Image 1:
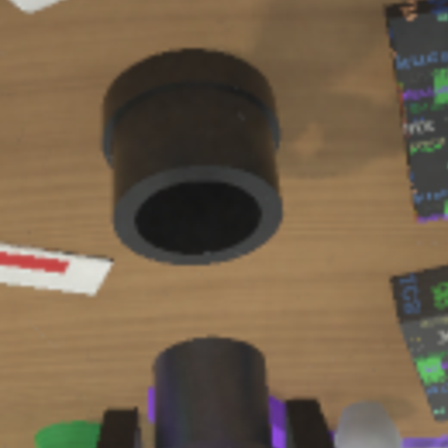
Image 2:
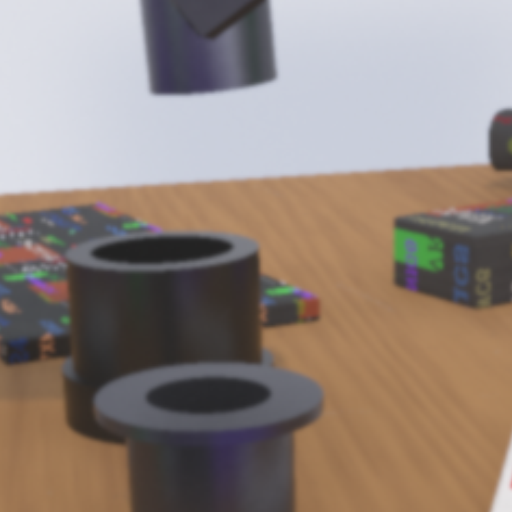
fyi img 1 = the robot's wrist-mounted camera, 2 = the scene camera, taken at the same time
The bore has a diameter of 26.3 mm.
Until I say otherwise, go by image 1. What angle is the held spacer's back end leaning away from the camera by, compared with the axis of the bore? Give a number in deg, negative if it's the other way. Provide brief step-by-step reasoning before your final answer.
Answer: Leading end at (209,366)
10 mm back along its center line: (211,410)
If it were straight, that would be at (212,412)
The difference has a component of 1.4 px toward the camera
At about 2.0 px/mm, that's 1.4 / 2.0 = 0.7 mm
Its back end leans asin(0.7 / 10) = 4° that way, so its leading end points away from the camera
Final answer: -4
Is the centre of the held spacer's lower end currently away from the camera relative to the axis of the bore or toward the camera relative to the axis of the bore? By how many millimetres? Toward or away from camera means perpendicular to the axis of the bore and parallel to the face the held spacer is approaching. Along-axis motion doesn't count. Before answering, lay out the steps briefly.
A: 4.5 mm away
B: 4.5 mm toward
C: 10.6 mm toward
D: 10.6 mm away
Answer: Image 1: leading end at (209,366), bore at (198,219)
Image 2: leading end at (213,84), bore at (161,249)
Let g be the gap along the axis, d the offset away from image 1's camera, and s the offset to the right in image 1
s ≈ -0.3 mm
In image 1 it looks 29.7 mm out along the axis: 0.81 g + 0.59 d = 29.7
In image 2 it looks 10.5 mm across the axis (right is positive): 0.99 d - 0.12 s = 10.5
Solving: g = 29.0 mm, d = 10.6 mm
Final answer: D
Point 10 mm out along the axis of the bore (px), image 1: (201,259)
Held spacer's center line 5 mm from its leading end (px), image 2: (210,56)
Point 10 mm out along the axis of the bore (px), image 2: (159,195)
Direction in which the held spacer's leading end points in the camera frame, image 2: [0.13, 0.95, 0.27]
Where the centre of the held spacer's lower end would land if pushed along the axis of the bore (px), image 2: (219,245)
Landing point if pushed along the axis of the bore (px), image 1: (199,247)
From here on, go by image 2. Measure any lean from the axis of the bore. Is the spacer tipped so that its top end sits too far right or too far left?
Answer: left
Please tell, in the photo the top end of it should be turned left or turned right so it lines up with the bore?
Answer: right
